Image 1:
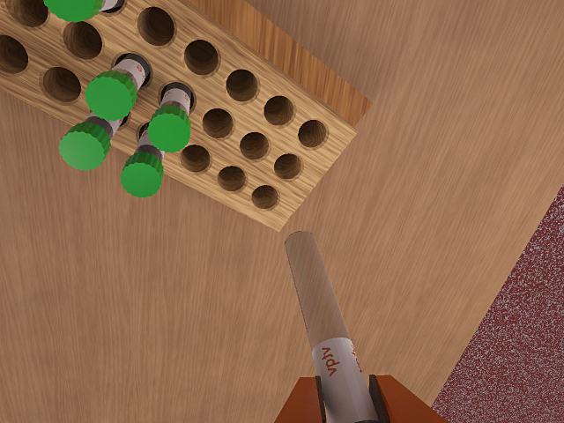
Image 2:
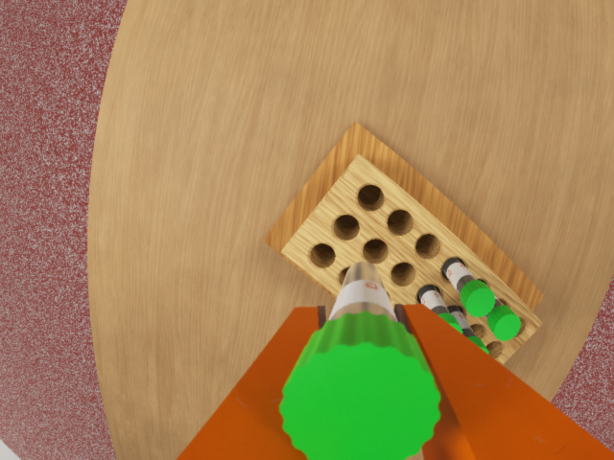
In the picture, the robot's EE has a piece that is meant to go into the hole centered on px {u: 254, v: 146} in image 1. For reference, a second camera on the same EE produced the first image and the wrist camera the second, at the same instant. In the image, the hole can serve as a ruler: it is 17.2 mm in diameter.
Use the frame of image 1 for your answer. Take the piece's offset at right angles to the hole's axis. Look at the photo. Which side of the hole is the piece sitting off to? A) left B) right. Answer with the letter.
B

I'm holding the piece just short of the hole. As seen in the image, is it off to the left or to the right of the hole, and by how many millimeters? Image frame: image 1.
To the right, 6 mm

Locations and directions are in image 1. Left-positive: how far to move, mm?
6 mm

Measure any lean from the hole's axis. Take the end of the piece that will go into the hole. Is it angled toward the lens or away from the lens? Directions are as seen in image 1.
Toward the lens

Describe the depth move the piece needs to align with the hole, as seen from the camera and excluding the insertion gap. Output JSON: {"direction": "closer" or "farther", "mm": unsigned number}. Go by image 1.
{"direction": "closer", "mm": 13}
